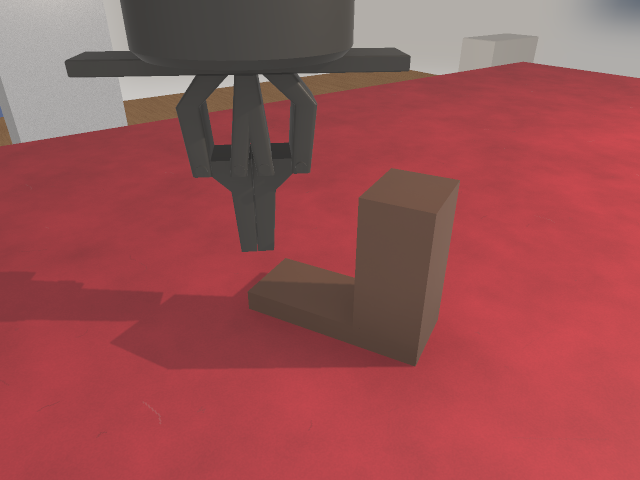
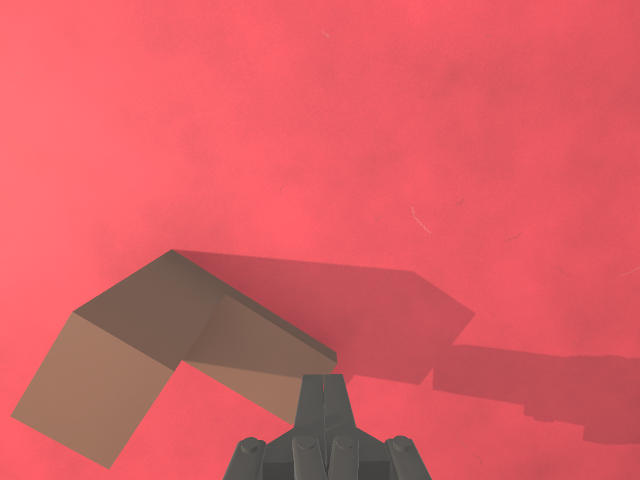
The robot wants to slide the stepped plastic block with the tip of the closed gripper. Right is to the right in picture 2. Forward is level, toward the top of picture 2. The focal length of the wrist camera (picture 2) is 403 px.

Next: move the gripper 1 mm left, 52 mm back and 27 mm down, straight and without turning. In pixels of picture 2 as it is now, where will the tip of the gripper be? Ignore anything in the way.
(319, 469)

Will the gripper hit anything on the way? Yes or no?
No
